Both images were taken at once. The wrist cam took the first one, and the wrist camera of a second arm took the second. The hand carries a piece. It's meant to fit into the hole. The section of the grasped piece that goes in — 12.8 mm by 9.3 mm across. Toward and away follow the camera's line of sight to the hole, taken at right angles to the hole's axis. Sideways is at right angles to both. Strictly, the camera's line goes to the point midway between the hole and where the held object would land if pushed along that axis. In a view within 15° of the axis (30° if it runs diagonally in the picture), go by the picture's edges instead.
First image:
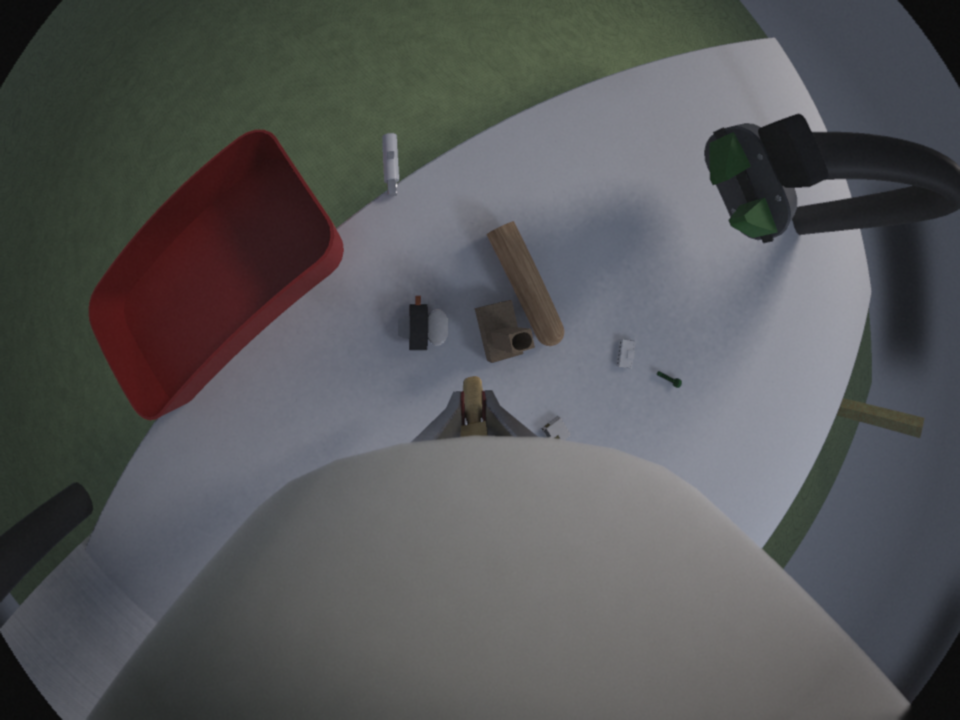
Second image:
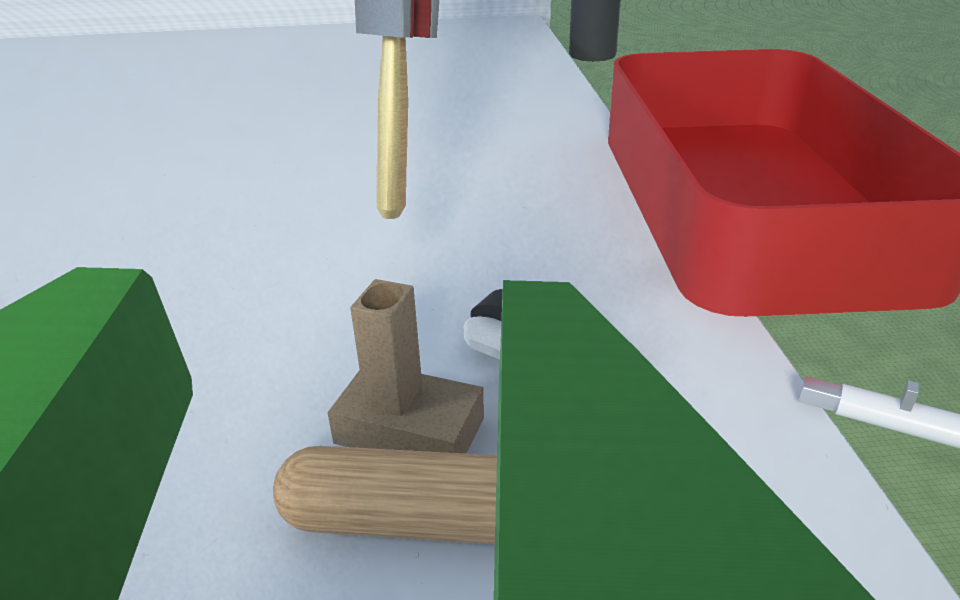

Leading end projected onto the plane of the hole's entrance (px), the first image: (470, 380)
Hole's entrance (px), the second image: (382, 296)
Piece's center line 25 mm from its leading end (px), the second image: (392, 149)

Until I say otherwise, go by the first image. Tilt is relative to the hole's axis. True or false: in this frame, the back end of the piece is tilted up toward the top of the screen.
False

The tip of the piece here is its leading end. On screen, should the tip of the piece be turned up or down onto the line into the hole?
down
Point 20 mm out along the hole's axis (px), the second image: (376, 242)
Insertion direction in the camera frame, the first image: [-0.26, -0.12, 0.96]
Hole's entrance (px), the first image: (521, 341)
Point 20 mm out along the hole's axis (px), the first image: (533, 343)
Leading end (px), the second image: (390, 216)

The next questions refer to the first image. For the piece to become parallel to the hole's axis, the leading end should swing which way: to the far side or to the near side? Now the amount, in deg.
11.1° to the near side

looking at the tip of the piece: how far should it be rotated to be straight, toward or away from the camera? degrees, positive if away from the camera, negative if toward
-11.1°
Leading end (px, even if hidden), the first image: (472, 381)
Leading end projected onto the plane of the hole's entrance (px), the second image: (392, 227)

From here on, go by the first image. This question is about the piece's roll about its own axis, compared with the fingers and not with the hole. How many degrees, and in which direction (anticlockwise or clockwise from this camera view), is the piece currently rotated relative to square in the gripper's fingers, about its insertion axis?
9.5°, anticlockwise

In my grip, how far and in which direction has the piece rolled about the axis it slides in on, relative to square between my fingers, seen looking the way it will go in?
9.5° counterclockwise

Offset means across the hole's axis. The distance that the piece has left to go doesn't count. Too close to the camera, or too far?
Too close.
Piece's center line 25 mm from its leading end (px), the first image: (472, 391)
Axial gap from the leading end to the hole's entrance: 4.8 mm
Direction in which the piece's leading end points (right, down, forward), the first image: [-0.03, -0.18, 0.98]

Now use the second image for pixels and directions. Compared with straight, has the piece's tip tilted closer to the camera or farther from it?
Closer to the camera.

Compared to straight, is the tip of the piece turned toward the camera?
Yes
